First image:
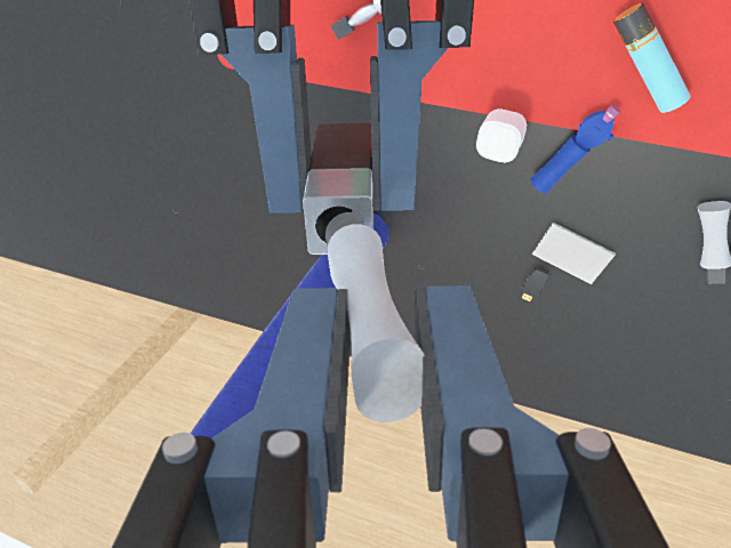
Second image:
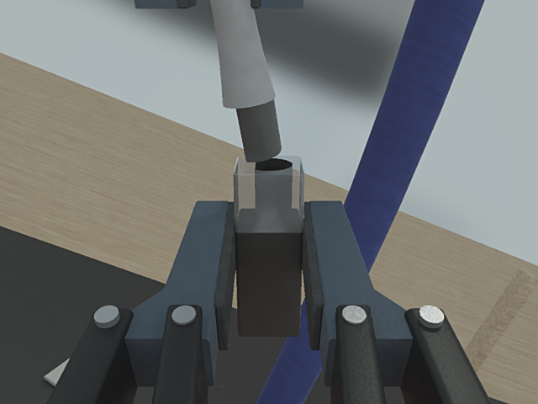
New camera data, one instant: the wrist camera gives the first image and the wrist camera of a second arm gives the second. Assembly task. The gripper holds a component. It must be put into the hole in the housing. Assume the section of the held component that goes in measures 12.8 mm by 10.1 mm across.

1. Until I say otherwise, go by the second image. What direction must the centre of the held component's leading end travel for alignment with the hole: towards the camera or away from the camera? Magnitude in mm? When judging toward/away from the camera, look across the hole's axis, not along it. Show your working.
The second image: leading end at (259, 153), hole at (268, 164)
The first image: leading end at (348, 232), hole at (339, 226)
Let g be the gap along the axis, d the offset away from the second image's camera, and s the offset to the right in the second image
s ≈ -2.7 mm
In the second image it looks 2.9 mm out along the axis: 0.96 g + 0.27 d = 2.9
In the first image it looks 1.4 mm out along the axis: 0.53 g + 0.84 d + 0.12 s = 1.4
Solving: g = 3.0 mm, d = 0.2 mm
Final answer: 0.2 mm towards
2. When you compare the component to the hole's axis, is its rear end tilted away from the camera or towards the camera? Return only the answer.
towards
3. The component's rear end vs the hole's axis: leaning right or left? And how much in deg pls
9° left
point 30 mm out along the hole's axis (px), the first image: (333, 294)
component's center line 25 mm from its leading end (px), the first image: (361, 279)
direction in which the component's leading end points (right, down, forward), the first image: [-0.15, -0.50, 0.86]
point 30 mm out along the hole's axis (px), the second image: (268, 49)
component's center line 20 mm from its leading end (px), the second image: (245, 80)
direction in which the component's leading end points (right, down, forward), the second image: [0.16, 0.88, 0.44]
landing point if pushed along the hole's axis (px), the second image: (259, 164)
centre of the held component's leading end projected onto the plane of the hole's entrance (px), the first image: (349, 227)
